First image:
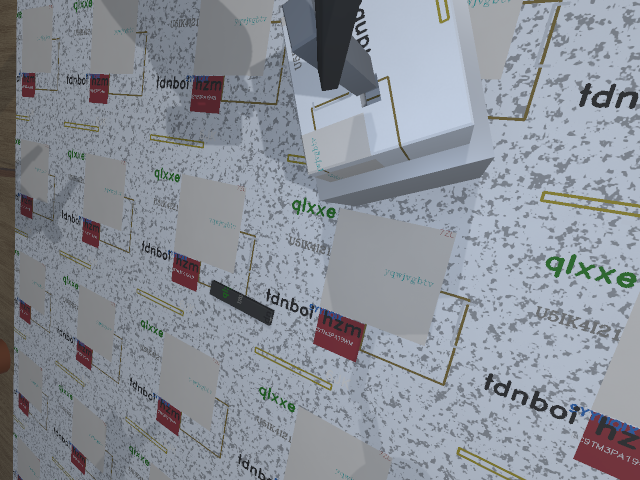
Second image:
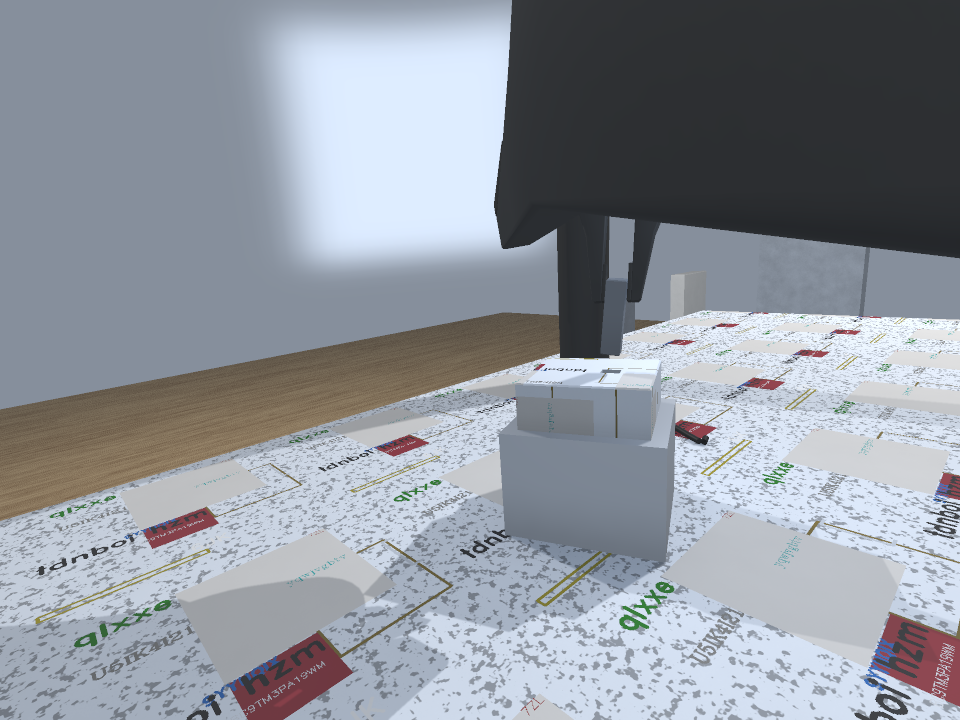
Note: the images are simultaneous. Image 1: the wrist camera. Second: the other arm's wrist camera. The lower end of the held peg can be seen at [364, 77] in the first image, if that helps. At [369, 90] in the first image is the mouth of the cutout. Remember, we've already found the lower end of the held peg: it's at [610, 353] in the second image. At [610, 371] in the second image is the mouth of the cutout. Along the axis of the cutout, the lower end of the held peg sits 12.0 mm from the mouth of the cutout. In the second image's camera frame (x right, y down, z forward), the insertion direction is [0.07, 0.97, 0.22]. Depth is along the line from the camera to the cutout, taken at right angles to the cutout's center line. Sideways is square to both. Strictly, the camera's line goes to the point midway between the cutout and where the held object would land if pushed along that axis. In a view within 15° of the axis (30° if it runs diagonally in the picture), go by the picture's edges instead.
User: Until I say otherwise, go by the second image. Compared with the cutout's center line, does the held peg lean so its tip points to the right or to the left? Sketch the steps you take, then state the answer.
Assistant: Tip at [610, 353]
30 mm back along its center line: [614, 309]
If it were straight, that would be at [610, 308]
The difference has a component of 4.3 px to the right
At about 1.61 px/mm, that's 4.3 / 1.61 = 2.7 mm
Its upper end leans asin(2.7 / 30) = 5° that way, so its tip points to the left
Answer: left
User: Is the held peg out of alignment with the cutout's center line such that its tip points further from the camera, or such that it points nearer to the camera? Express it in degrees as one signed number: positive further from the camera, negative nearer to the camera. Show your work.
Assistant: If it were straight, the held peg would be seen about 78° from end-on
It's seen about 71° from end-on
Its upper end leans 78 - 71 = 7° nearer to the camera, so its tip points further from the camera
Answer: +7
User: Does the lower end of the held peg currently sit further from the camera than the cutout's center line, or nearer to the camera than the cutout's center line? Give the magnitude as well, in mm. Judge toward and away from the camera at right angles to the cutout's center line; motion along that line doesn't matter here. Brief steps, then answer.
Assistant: The second image: tip at [610, 353], cutout at [610, 371]
The first image: tip at [364, 77], cutout at [369, 90]
Let g be the gap along the axis, d the offset away from the second image's camera, and s the offset to the right in the second image
s ≈ 0.1 mm
In the second image it looks 11.9 mm out along the axis: 0.97 g + 0.24 d = 11.9
In the first image it looks 1.1 mm across the axis (right is positive): 0.98 d - 0.19 s = 1.1
Solving: g = 12.0 mm, d = 1.1 mm
Answer: 1.1 mm further
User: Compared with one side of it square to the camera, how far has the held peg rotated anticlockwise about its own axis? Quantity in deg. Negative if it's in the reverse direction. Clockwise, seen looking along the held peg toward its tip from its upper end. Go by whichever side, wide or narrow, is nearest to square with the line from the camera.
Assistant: -8
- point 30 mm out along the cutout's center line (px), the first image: [347, 55]
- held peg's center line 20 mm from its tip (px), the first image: [344, 59]
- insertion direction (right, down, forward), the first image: [0.42, -0.07, 0.91]
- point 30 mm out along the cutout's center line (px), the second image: [610, 326]
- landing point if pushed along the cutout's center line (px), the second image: [611, 371]
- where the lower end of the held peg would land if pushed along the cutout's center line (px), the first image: [371, 89]
